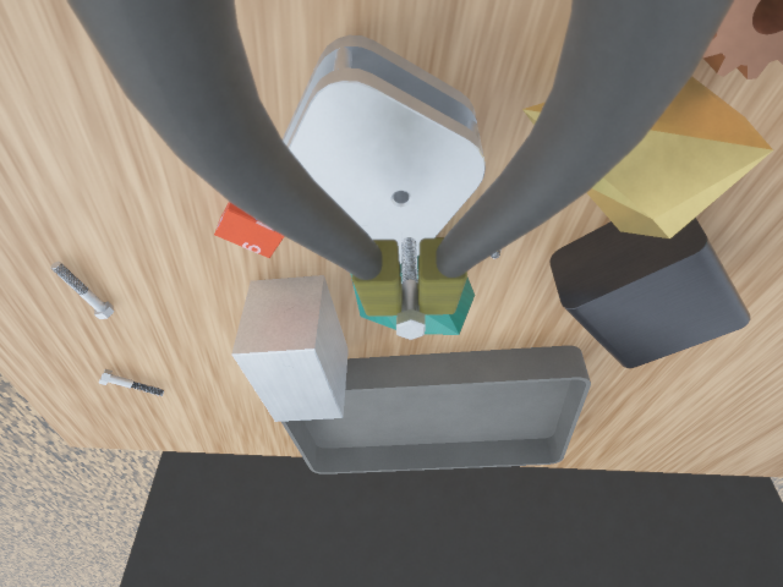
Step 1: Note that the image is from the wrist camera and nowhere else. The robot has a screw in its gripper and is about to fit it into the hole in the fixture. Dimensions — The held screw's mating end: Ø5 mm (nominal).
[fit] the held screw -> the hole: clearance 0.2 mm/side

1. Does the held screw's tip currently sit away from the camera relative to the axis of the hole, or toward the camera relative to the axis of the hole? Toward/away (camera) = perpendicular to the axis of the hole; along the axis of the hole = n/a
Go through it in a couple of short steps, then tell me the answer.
Tip at [408, 242], hole at [401, 198]
Gap along the axis ≈ 12.7 mm
Pushed straight in, it lands at [408, 216]
Its miss has a component of 17.9 px away from the camera
Scale that way ≈ 2.36 px/mm
Offset = 17.9 / 2.36 = 7.6 mm
Final answer: Away

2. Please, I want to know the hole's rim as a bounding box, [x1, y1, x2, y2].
[393, 192, 409, 205]

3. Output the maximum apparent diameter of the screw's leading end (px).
15

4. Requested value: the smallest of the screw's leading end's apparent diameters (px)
11

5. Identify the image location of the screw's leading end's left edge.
[401, 242]

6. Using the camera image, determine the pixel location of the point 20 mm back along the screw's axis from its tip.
[409, 288]

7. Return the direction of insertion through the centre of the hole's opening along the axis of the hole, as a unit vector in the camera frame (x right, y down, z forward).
[0.00, -0.76, 0.65]

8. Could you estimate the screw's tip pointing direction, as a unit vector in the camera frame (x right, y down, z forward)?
[0.00, -0.76, 0.65]

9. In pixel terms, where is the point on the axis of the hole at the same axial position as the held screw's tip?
[401, 224]

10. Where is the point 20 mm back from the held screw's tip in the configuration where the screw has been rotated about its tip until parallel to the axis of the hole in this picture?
[410, 288]
